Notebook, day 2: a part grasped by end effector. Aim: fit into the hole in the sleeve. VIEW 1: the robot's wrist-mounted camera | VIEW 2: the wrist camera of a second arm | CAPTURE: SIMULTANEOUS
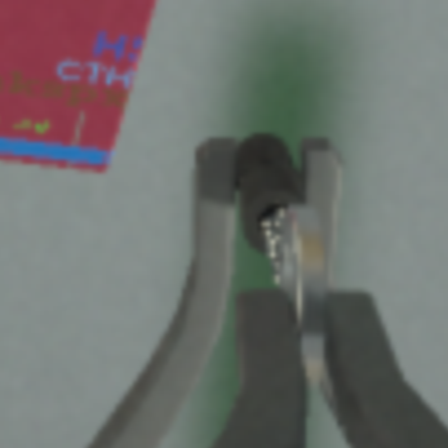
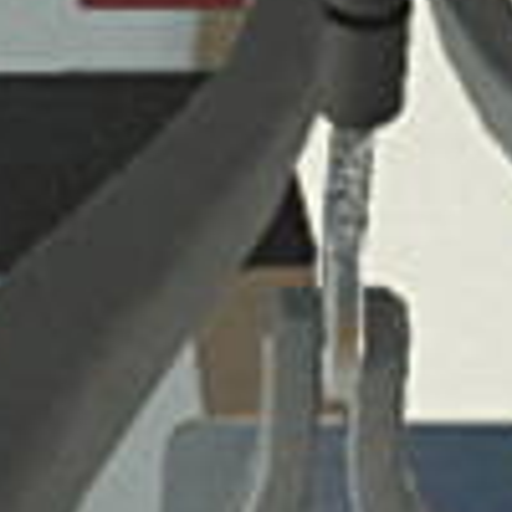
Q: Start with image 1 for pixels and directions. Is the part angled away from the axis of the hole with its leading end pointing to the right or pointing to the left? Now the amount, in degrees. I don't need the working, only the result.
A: left, 1°
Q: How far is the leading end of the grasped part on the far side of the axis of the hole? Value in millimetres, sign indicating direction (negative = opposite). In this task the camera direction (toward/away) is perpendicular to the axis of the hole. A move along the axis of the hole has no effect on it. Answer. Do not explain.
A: -1.7
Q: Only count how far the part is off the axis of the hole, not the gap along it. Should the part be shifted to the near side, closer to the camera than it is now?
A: No
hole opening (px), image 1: (276, 223)
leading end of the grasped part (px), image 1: (280, 226)
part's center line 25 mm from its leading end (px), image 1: (309, 329)
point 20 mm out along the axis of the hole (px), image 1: (294, 297)
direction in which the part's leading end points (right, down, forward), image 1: [-0.05, -0.20, 0.98]
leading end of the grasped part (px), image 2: (352, 130)
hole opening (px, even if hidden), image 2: (356, 95)
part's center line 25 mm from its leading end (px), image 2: (334, 346)
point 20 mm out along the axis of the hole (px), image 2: (344, 278)
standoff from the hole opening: 5.3 mm
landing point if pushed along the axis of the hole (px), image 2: (356, 80)
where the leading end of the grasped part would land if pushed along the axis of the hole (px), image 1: (276, 209)
